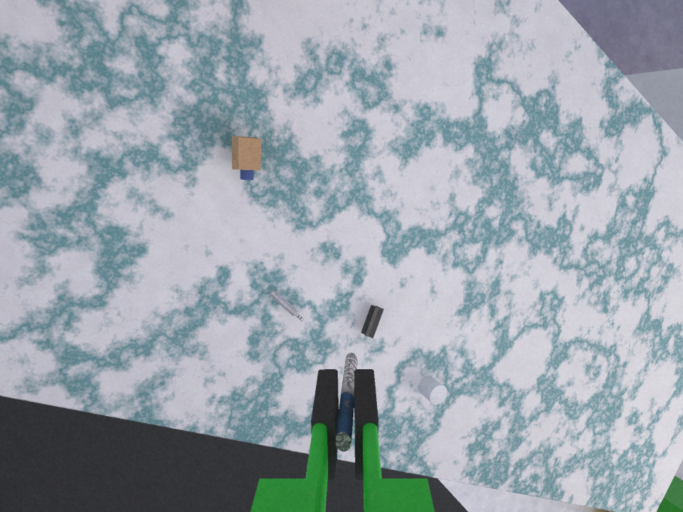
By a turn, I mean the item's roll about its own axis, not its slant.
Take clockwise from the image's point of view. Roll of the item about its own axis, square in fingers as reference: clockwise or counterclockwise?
Counterclockwise
